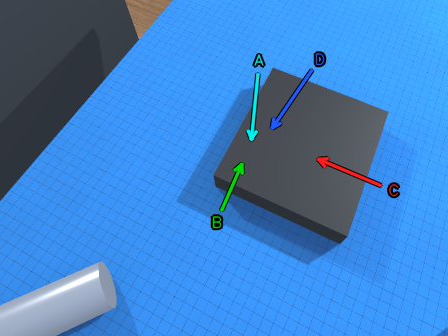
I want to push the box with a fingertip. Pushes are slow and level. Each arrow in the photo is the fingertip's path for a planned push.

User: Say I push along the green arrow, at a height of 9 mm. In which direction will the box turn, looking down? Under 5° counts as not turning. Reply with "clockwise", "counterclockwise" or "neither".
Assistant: clockwise
